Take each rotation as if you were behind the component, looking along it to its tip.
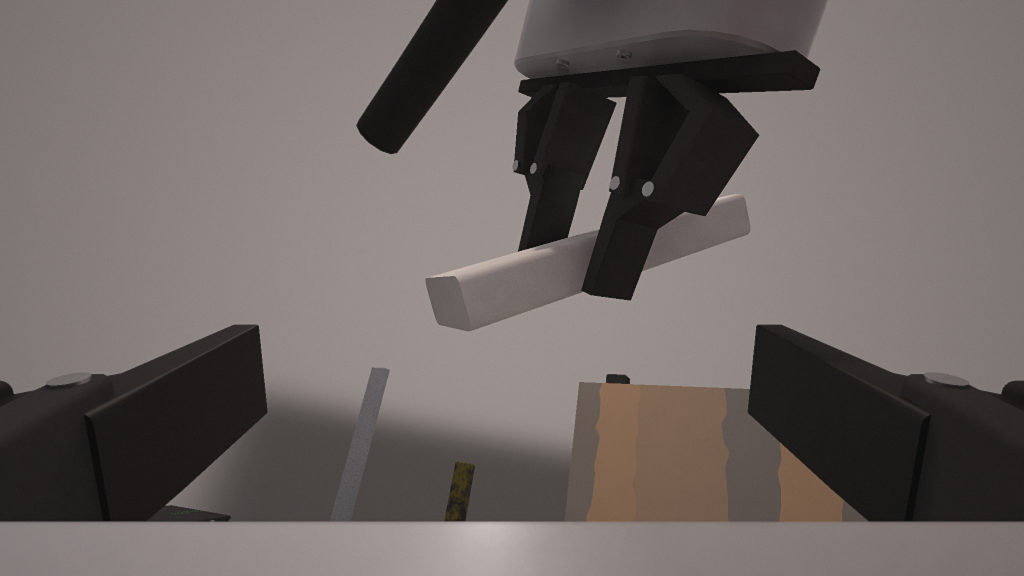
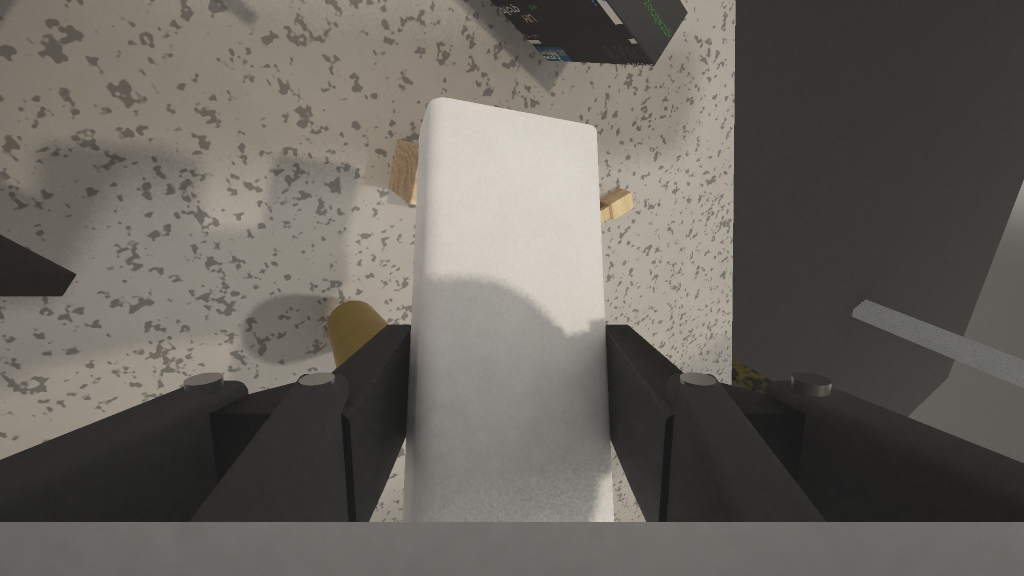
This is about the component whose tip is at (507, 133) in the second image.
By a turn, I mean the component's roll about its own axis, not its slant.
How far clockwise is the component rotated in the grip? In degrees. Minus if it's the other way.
+18

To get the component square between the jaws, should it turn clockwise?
no

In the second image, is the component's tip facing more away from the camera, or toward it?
away
